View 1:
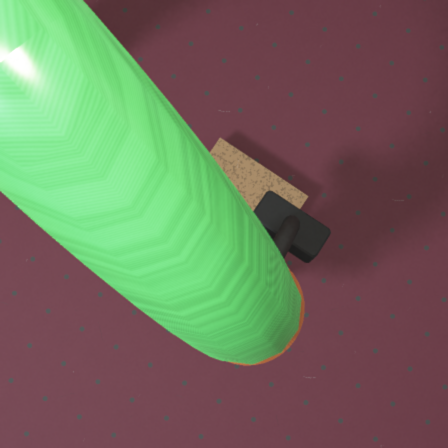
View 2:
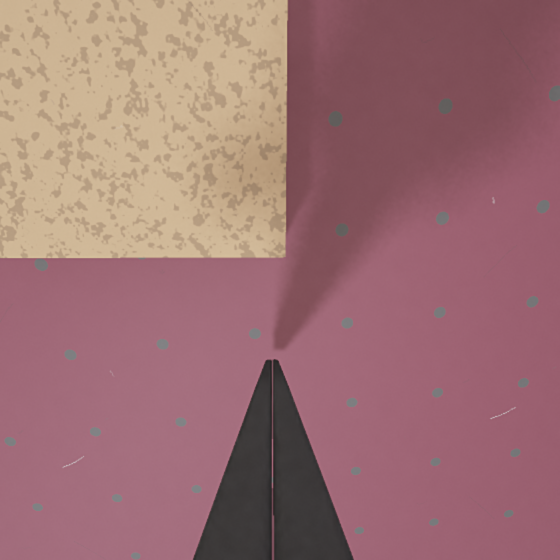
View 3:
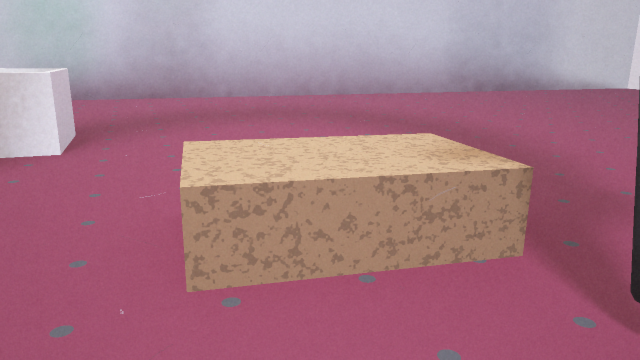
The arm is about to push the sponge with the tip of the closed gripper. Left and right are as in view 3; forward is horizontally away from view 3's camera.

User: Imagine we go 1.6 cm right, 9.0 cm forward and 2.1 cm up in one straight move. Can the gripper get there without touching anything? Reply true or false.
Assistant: true
